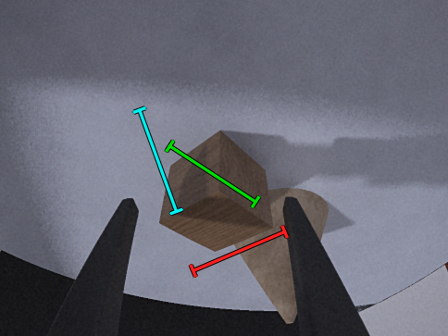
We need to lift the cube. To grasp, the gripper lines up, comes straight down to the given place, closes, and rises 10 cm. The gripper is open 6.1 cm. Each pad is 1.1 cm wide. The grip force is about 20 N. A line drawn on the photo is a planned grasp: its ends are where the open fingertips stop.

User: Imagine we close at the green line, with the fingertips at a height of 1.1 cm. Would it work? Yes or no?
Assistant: Yes
